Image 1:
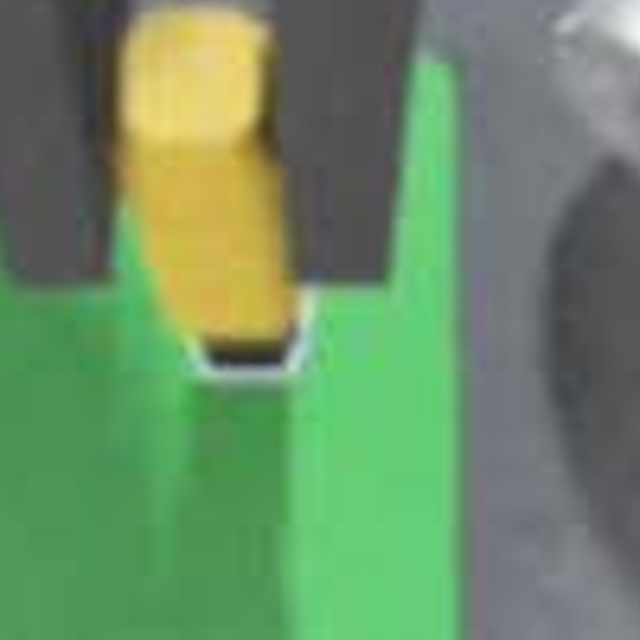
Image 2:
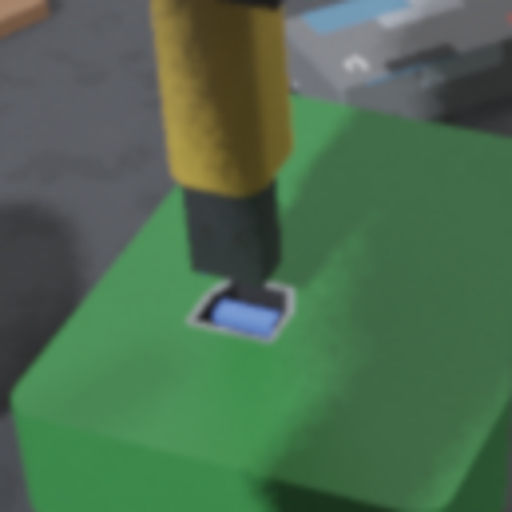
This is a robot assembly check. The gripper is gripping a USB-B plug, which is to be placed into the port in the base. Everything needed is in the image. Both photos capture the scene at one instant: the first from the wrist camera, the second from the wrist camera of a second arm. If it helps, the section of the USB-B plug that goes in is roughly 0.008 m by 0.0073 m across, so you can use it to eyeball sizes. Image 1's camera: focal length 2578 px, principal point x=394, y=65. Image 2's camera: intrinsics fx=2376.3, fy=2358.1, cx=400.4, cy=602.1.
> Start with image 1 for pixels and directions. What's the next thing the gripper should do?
It's lined up and straight, so push it straight in.
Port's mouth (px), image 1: x=247, y=323
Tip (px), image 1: x=243, y=304
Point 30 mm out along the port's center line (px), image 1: x=224, y=217
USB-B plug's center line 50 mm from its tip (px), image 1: x=195, y=94
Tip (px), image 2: x=242, y=261
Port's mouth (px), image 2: x=246, y=307
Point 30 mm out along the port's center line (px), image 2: x=222, y=56
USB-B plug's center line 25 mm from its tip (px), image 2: x=221, y=47
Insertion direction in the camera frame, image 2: [0.03, 0.70, 0.71]
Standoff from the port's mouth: 6 mm
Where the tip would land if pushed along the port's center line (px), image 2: x=246, y=307
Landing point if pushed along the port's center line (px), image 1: x=247, y=323
